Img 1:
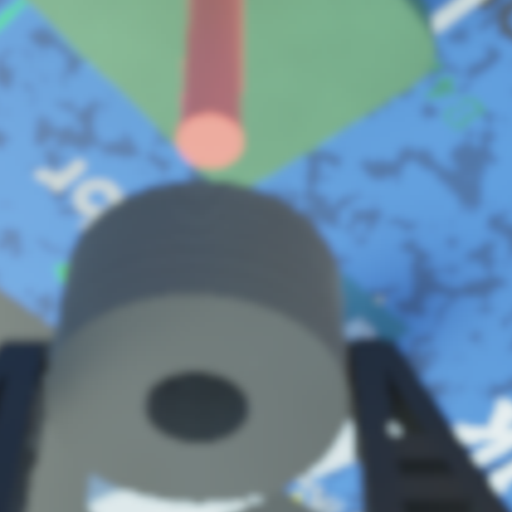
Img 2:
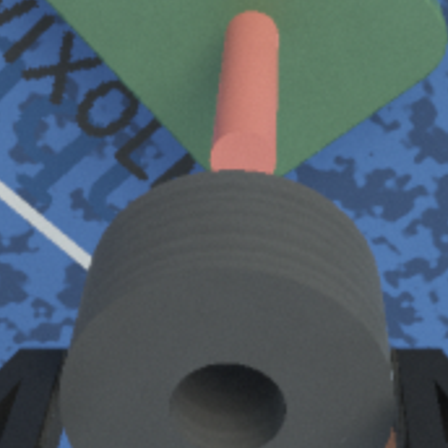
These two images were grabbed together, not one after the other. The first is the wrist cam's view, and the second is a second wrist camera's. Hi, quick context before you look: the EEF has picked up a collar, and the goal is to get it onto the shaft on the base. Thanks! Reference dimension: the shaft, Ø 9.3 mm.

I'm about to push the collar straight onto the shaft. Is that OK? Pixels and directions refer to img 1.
Yes. It's lined up and straight, so push it straight on.
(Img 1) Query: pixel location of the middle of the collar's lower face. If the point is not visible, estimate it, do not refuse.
(203, 287)
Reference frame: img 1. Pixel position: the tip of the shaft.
(210, 141)
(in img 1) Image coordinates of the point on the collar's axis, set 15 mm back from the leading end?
(198, 373)
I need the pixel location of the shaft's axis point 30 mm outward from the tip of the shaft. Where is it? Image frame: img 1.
(204, 277)
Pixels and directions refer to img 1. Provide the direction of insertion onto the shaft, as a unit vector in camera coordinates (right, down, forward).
[-0.01, -0.64, 0.77]
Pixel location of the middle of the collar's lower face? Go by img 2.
(234, 297)
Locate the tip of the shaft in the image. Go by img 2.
(242, 160)
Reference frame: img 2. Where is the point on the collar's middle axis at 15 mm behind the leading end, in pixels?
(229, 376)
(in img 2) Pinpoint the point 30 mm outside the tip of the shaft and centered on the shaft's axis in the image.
(234, 276)
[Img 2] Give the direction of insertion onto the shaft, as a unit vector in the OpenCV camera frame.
[0.00, -0.50, 0.87]
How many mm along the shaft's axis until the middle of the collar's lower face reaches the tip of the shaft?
33.0 mm
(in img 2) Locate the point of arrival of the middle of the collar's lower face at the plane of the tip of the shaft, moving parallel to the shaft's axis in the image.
(243, 166)
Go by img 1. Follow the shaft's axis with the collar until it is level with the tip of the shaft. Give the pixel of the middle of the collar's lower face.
(209, 136)
